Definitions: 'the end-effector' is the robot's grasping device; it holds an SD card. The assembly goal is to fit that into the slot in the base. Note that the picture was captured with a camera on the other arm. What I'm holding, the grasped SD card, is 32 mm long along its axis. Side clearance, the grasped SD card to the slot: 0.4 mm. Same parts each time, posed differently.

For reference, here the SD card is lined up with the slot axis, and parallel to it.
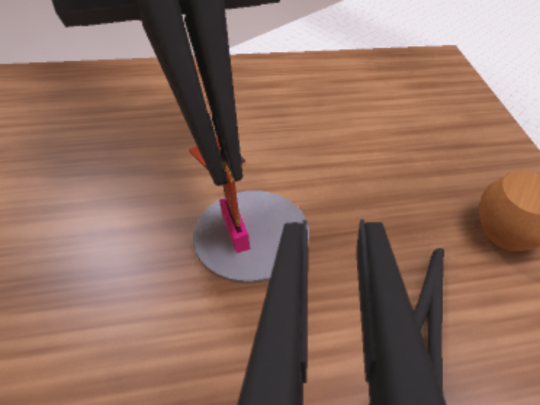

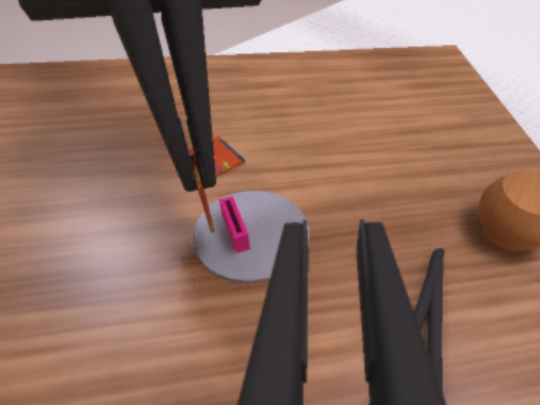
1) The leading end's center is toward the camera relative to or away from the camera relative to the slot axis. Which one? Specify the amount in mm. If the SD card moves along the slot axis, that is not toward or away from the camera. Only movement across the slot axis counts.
Toward, 2.2 mm
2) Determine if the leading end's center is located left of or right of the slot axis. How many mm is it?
Left, 12.4 mm
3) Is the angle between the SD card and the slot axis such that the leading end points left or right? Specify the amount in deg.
Right, 3°
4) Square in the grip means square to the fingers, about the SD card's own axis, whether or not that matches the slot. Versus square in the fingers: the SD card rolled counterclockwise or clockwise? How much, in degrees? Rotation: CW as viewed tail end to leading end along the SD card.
Clockwise, 4°
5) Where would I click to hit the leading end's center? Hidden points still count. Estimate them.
(209, 216)
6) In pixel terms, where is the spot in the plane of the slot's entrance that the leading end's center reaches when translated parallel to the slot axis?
(210, 222)
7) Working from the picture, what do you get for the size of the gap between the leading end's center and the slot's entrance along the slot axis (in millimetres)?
5.3 mm
